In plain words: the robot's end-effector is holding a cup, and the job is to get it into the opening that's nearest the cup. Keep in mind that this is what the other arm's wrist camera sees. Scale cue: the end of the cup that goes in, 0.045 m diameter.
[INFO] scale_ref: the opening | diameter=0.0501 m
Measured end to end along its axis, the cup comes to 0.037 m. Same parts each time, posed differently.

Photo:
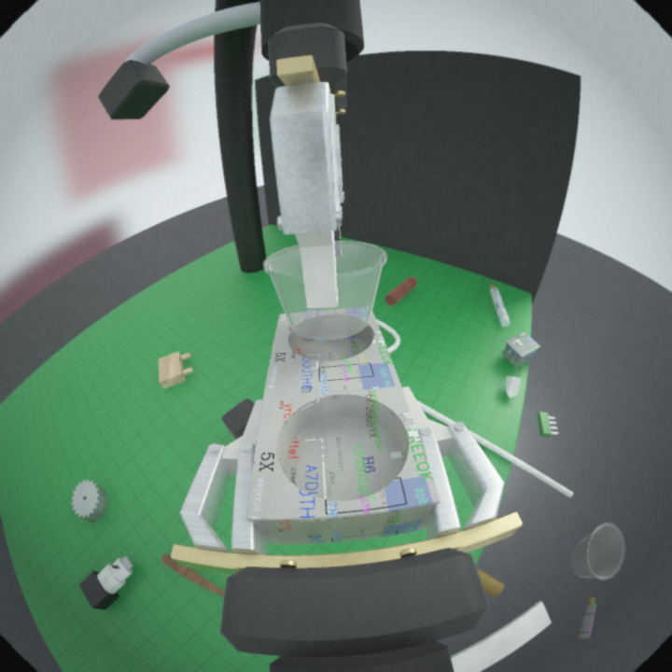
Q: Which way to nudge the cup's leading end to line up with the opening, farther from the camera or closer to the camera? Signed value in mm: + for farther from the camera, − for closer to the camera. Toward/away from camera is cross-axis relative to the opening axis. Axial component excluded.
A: 0
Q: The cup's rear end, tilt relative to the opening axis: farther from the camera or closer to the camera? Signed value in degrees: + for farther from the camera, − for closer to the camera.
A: 0
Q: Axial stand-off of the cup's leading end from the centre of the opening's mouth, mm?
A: 11 mm

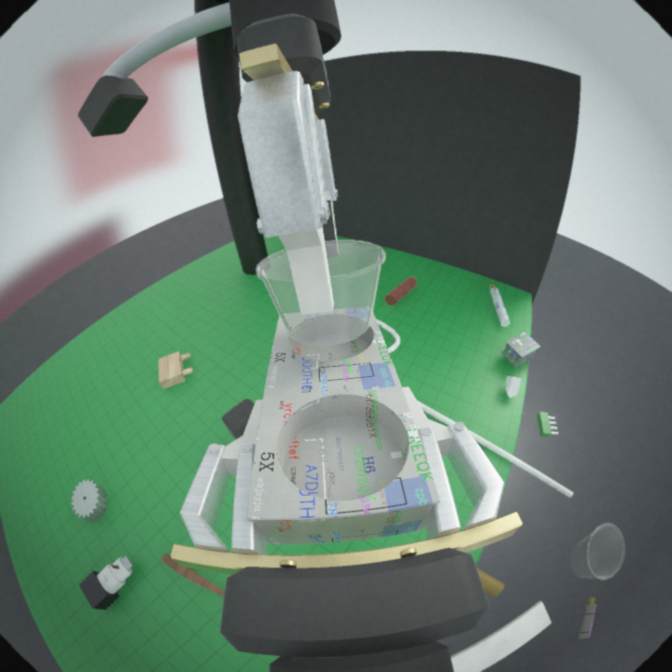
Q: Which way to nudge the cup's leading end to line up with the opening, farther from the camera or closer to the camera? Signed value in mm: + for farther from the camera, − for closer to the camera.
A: 7
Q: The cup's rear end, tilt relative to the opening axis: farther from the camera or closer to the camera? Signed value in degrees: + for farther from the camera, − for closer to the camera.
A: 0
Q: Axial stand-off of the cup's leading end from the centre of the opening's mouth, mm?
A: 13 mm

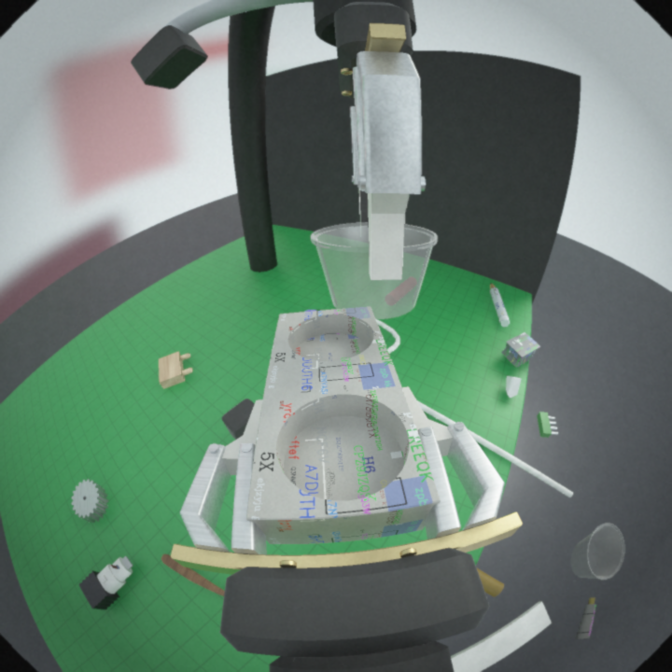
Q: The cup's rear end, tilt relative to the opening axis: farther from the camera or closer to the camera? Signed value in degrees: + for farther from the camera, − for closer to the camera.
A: 0
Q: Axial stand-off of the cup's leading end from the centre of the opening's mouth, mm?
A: 22 mm

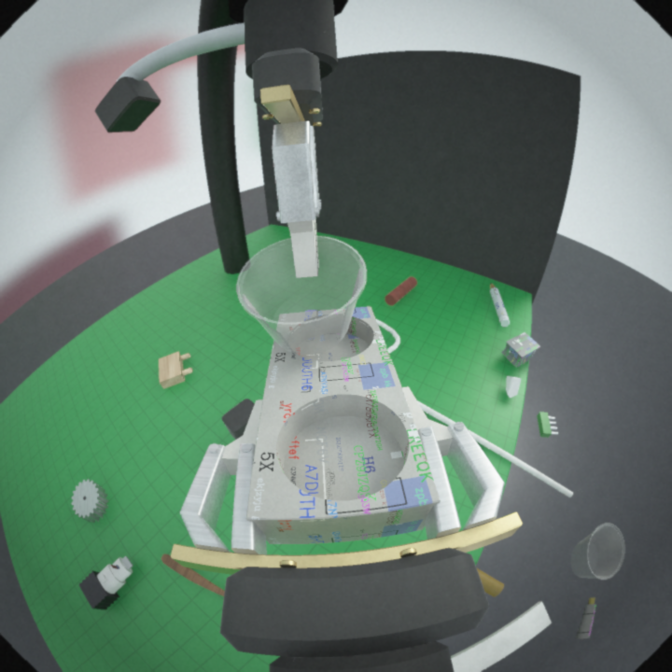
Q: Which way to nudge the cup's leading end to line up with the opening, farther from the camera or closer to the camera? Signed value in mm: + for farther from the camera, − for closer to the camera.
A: -1
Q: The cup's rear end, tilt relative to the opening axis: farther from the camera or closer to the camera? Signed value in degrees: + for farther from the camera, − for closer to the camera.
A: -22
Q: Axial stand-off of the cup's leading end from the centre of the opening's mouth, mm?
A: 10 mm
